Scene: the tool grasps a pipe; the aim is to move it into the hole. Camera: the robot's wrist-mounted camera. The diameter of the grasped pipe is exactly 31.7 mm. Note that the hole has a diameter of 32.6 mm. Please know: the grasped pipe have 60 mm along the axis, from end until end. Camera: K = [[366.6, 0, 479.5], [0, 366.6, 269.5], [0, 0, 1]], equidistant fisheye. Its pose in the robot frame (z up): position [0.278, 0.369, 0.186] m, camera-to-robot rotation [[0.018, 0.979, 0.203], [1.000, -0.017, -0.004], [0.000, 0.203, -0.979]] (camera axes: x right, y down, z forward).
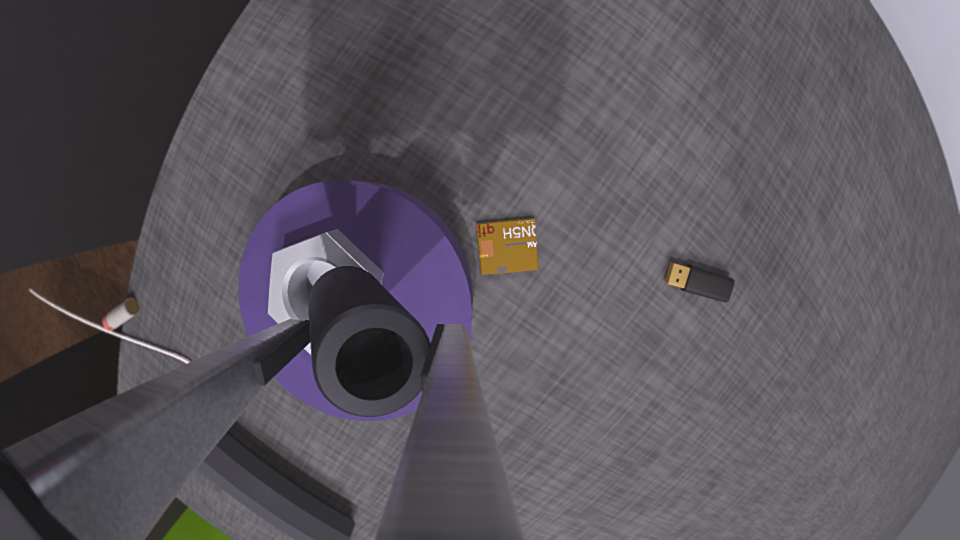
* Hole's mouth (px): (317, 297)
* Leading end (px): (347, 304)
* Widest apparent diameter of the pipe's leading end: 77 px
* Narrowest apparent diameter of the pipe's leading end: 75 px
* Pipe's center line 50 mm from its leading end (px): (368, 351)
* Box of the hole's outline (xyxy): [285, 261, 350, 332]
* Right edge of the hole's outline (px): (350, 298)
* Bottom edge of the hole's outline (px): (321, 332)
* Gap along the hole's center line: 10 mm
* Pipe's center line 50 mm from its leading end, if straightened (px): (289, 356)
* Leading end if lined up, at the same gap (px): (307, 304)
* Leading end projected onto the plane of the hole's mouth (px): (354, 298)
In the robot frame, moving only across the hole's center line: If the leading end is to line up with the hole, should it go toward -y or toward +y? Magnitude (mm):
-y, 18 mm
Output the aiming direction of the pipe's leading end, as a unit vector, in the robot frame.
[0.01, -0.45, -0.89]
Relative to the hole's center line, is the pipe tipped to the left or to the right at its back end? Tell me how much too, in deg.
Right, 27°
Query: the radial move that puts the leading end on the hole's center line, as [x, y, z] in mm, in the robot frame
[-0.1, -18.1, 0.0]
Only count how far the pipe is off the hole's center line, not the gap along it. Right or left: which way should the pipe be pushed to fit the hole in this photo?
It should be pushed to the left.
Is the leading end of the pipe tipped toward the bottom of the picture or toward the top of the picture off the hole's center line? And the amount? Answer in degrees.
Down, 1°
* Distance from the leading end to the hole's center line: 18 mm
